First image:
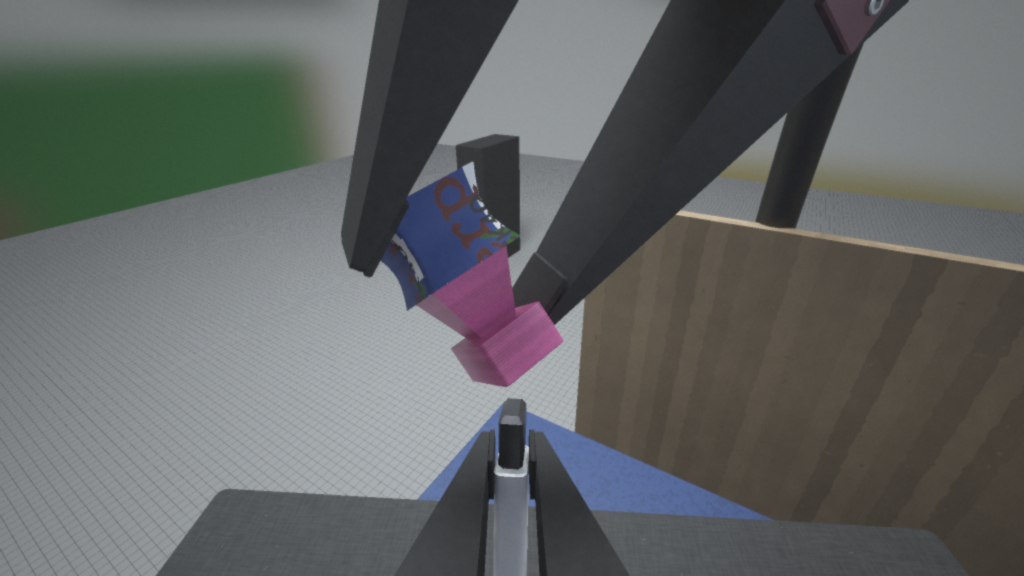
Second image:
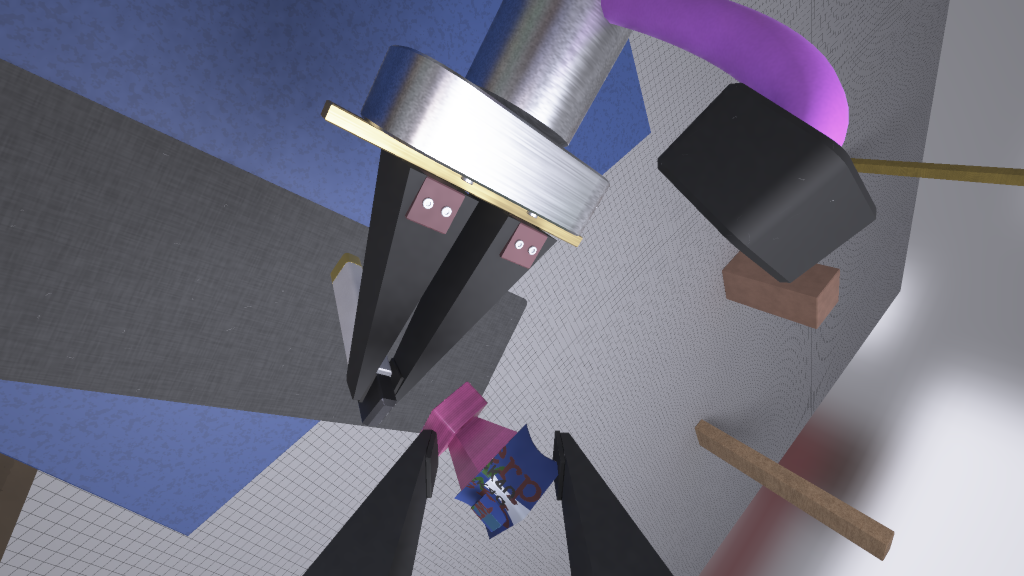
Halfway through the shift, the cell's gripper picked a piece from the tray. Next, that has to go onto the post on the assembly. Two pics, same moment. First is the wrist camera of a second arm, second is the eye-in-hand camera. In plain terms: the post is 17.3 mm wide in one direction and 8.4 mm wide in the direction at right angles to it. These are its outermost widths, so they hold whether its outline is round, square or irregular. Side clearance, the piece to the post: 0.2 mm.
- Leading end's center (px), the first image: (515, 362)
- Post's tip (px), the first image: (513, 406)
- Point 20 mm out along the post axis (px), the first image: (514, 351)
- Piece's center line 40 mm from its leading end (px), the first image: (424, 226)
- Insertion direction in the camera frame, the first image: [-0.01, 0.98, 0.18]
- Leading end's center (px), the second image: (442, 409)
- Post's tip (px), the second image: (380, 416)
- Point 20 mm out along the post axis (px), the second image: (389, 454)
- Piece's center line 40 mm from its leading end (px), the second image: (518, 493)
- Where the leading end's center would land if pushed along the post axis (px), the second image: (421, 354)
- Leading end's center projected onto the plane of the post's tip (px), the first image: (513, 472)
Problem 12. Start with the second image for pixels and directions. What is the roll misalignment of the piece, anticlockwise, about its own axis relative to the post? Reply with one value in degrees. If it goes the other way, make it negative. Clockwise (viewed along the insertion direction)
32
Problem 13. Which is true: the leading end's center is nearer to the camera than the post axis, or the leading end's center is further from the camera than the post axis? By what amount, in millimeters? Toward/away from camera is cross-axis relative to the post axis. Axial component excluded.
Nearer, 29.7 mm
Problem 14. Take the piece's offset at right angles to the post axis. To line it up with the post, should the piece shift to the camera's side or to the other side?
the other side
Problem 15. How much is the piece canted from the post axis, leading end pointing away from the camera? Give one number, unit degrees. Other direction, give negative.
-26
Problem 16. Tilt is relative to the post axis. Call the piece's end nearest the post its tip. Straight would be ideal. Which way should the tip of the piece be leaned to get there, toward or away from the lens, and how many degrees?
Away from the lens, 26°
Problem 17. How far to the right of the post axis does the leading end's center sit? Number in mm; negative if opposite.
23.6
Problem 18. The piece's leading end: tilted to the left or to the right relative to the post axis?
Left
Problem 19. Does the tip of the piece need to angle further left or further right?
Further right
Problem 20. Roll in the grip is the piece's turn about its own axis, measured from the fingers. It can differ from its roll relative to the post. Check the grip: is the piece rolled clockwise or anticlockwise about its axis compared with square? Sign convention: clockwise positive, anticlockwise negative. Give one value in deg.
27
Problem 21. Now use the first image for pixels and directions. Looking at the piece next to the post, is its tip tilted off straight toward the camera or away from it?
Its tip is tilted off toward the camera.
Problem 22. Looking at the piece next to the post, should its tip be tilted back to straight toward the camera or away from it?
Its tip should be tilted back away from the camera.
